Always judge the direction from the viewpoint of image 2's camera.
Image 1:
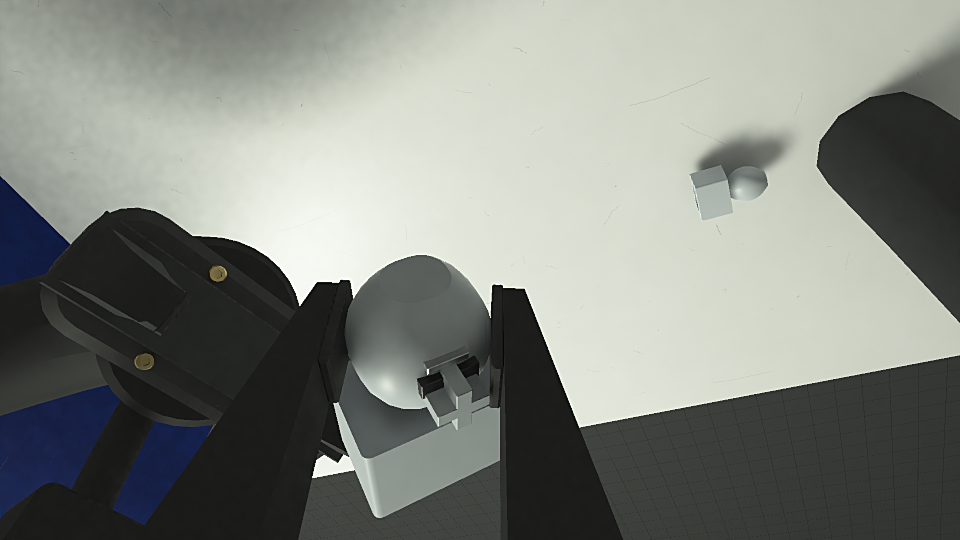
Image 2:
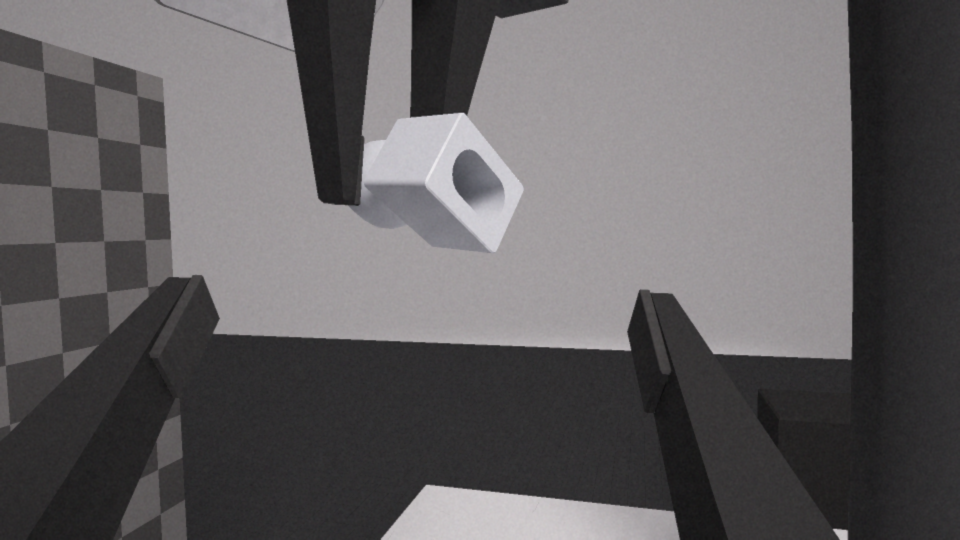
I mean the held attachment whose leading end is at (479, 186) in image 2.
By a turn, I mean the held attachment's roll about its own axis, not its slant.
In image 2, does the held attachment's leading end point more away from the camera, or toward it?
Toward
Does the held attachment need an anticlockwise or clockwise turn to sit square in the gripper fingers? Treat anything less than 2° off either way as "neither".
Anticlockwise
